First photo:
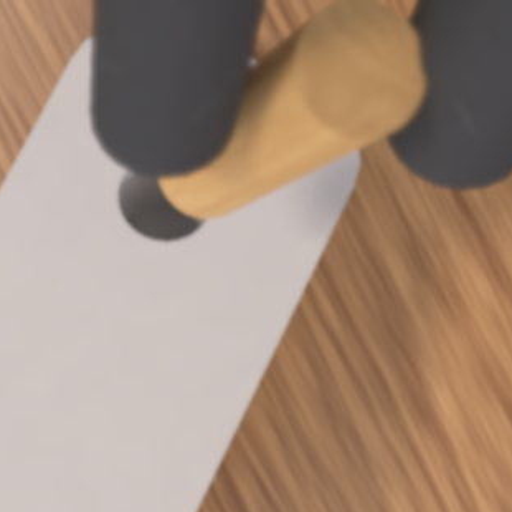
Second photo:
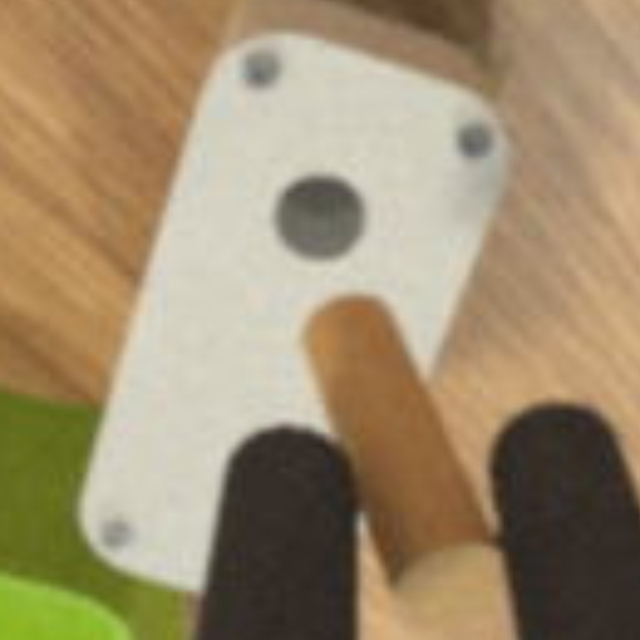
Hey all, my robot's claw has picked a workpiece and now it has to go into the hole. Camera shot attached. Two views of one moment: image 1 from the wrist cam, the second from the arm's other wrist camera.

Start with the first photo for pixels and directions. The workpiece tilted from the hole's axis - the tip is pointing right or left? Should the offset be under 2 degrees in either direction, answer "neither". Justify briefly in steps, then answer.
Tip at [206, 167]
30 mm back along its center line: [325, 91]
If it were straight, that would be at [244, 4]
The difference has a component of 96.7 px right
At about 12.74 px/mm, that's 96.7 / 12.74 = 7.6 mm
Its rear end leans asin(7.6 / 30) = 15° that way, so its tip points left
Answer: Left

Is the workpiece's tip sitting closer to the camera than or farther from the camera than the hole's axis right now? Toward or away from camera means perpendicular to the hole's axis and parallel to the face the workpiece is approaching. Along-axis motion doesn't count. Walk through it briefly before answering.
The first photo: tip at [206, 167], hole at [165, 196]
The second photo: tip at [348, 333], hole at [320, 218]
Let g be the gap along the axis, d the offset away from the first photo's camera, and s the offset to the right in the first photo
s ≈ 3.7 mm
In the first photo it looks 3.5 mm out along the axis: 0.41 g + 0.91 d - 0.03 s = 3.5
In the second photo it looks 11.9 mm out along the axis: 0.36 g - 0.93 d - 0.01 s = 11.9
Solving: g = 20.1 mm, d = -5.1 mm
Answer: Closer

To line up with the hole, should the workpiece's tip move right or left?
Left

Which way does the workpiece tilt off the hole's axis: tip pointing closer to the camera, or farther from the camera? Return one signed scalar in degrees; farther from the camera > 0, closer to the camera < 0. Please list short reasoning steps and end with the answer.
Tip at [206, 167]
30 mm back along its center line: [325, 91]
If it were straight, that would be at [244, 4]
The difference has a component of 61.8 px closer to the camera
At about 11.5 px/mm, that's 61.8 / 11.5 = 5.4 mm
Its rear end leans asin(5.4 / 30) = 10° that way, so its tip points farther from the camera
Answer: +10
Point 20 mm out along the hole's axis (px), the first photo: [179, 116]
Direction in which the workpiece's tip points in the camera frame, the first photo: [-0.20, 0.00, 0.98]
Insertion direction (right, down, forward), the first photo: [0.01, 0.23, 0.97]
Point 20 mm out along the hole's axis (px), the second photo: [315, 288]
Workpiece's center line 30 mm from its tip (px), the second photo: [430, 532]
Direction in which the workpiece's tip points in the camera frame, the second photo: [-0.29, -0.51, 0.81]
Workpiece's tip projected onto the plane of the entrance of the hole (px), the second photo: [349, 259]
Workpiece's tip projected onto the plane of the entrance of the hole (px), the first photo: [189, 242]
